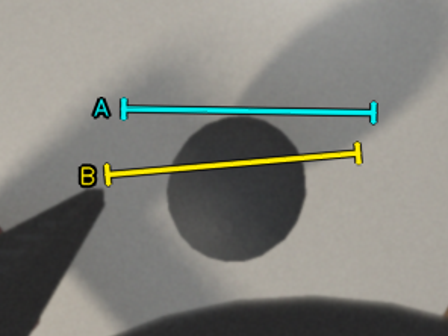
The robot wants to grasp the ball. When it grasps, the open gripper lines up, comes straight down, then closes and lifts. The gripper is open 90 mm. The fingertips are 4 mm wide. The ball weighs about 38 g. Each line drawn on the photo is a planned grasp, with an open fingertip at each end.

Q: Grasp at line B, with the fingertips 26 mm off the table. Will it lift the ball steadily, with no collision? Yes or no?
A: Yes
